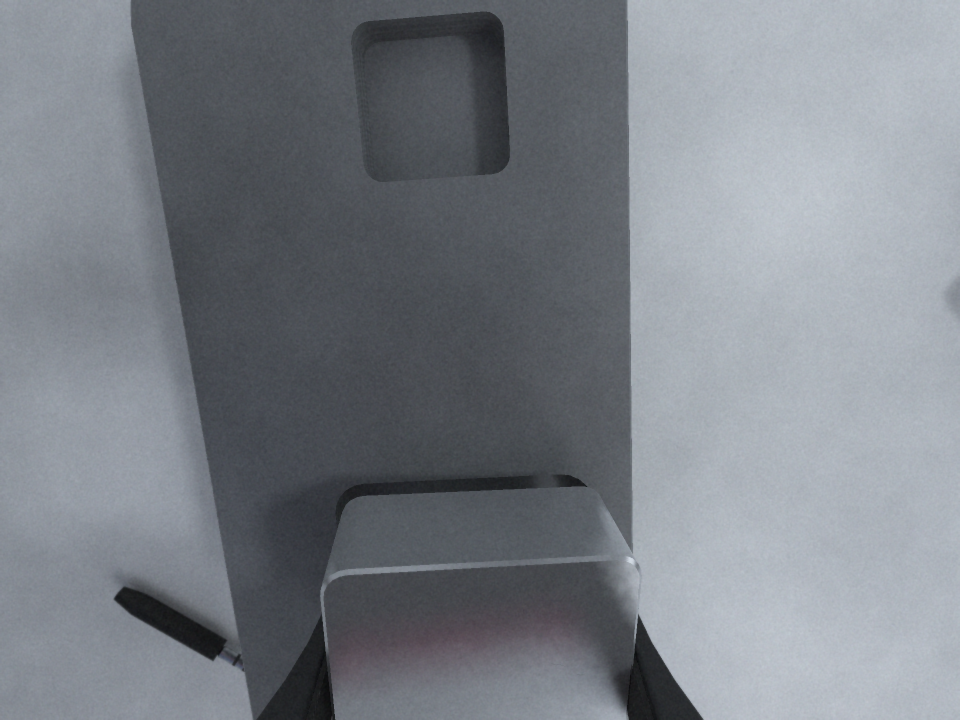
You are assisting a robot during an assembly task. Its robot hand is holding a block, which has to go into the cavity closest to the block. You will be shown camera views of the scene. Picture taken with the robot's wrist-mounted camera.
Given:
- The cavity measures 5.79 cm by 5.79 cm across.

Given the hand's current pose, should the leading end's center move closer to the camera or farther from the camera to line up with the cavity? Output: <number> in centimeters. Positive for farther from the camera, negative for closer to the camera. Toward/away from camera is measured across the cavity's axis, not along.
0.57
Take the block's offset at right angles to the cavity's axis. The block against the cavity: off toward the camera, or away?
toward the camera
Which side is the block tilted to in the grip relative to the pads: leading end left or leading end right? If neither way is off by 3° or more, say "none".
Left
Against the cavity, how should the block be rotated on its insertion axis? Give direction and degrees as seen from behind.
Anticlockwise 4°
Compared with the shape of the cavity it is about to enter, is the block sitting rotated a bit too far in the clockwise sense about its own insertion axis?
Yes
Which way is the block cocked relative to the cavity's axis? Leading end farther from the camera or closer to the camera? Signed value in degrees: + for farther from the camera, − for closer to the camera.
-4
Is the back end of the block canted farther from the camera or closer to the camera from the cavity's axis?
Farther
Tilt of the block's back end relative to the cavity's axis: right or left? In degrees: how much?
7° right
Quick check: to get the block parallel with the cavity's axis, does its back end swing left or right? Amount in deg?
7° left
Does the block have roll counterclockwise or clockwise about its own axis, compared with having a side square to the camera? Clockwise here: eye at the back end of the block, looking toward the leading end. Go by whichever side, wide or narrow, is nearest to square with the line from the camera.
Clockwise
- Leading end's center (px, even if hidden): [474, 599]
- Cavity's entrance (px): [469, 595]
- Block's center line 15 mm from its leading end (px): [480, 655]
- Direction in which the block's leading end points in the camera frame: [-0.09, -0.29, 0.95]
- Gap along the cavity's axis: 0.91 cm
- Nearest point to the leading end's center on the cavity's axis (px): [467, 622]
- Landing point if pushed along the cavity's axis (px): [476, 573]
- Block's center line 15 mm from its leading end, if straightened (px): [471, 649]
